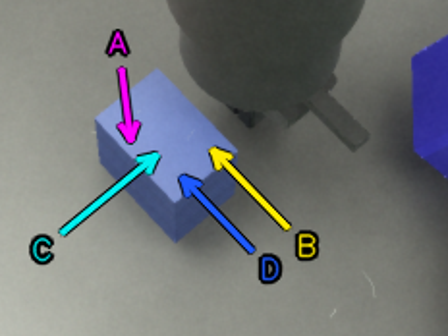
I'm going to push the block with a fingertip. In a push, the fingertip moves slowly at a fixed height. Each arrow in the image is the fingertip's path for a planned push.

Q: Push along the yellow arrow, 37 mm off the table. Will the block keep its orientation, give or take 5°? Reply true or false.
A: false
